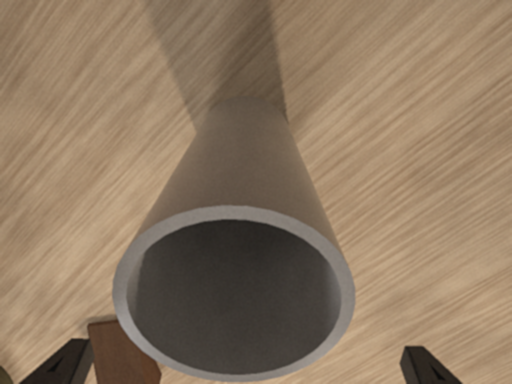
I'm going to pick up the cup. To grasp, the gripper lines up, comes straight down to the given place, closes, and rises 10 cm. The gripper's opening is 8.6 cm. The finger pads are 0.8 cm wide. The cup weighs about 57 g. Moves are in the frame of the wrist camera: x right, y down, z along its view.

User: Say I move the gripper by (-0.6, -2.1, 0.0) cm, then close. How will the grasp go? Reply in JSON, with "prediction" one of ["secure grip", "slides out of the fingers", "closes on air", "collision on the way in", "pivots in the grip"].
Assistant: {"prediction": "secure grip"}

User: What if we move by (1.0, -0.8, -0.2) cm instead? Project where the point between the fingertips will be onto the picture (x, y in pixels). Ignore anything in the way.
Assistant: (285, 326)

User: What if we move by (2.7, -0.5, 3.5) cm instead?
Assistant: (325, 298)

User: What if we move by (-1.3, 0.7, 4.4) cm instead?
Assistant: (215, 326)

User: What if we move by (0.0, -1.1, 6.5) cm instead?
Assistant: (250, 268)
